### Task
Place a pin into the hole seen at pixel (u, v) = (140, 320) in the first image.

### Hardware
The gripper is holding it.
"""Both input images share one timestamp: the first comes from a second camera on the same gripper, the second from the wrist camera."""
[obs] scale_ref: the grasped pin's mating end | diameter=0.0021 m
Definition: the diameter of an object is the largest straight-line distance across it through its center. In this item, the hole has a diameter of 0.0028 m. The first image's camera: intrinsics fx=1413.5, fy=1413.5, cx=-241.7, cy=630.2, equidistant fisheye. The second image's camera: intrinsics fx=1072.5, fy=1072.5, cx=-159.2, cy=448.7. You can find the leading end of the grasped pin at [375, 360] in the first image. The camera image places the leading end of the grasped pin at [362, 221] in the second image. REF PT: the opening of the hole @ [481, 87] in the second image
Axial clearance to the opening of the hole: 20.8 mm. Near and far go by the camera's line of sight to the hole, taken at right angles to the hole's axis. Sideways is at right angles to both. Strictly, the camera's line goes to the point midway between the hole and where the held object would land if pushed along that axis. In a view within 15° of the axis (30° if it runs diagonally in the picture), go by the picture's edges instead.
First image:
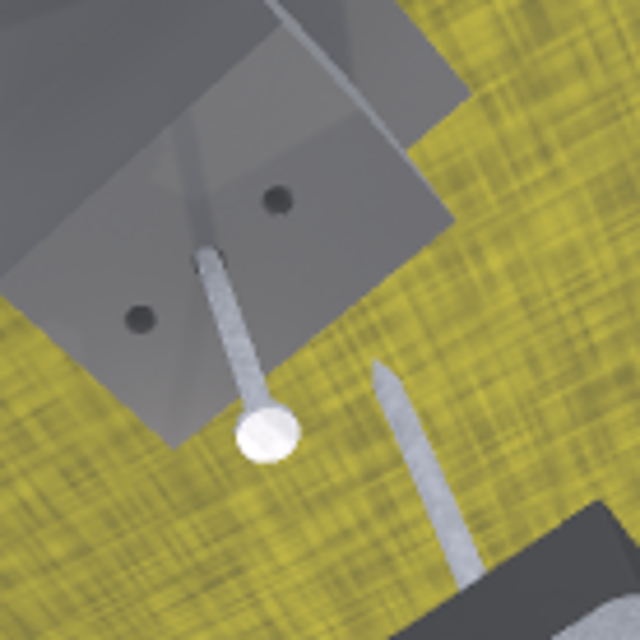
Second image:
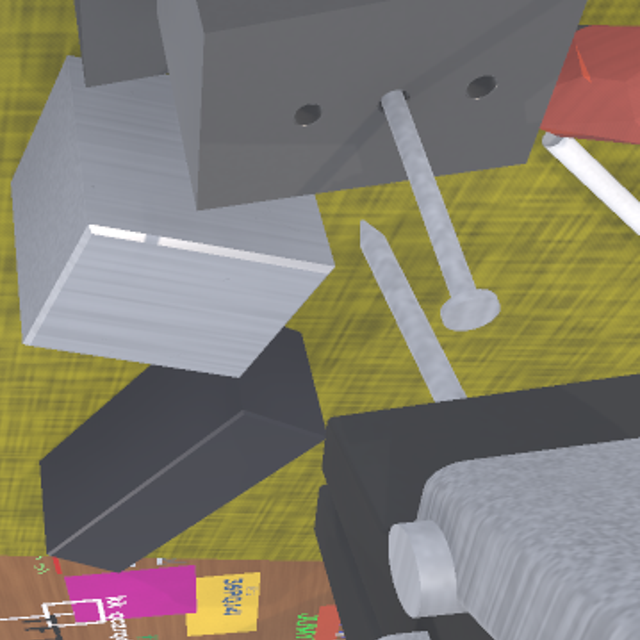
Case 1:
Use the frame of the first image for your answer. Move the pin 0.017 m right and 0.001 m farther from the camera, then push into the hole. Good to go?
Not yet. That move goes the wrong way. Tilt the pin's back end 9 degrees closer to the camera, pivoting on its leading end. Shift the pin 0.017 m left and 0.001 m farther from the camera. Then push it straight in.

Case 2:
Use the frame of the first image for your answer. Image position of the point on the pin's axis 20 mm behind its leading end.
[458, 547]

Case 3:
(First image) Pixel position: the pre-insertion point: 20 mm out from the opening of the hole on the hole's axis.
[168, 439]

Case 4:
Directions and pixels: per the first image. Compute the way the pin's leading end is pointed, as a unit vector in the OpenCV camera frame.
[0.03, -0.74, 0.67]

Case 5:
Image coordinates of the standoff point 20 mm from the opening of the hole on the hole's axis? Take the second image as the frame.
[544, 230]

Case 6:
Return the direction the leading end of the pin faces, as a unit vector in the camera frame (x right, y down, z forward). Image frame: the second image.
[0.03, -0.74, 0.67]

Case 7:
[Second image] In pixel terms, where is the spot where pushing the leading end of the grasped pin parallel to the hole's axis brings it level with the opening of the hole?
[315, 72]

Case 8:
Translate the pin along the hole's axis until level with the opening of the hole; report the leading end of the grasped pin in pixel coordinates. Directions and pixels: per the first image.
[317, 244]

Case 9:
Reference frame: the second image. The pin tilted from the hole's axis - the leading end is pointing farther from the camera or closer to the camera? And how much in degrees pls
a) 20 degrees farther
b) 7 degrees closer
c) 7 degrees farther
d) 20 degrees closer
c

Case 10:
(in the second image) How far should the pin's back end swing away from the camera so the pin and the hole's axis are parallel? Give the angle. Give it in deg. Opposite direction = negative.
7

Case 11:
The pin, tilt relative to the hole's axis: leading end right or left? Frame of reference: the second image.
left

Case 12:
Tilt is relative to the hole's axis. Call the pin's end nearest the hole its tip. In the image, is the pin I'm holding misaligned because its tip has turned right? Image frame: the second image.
No
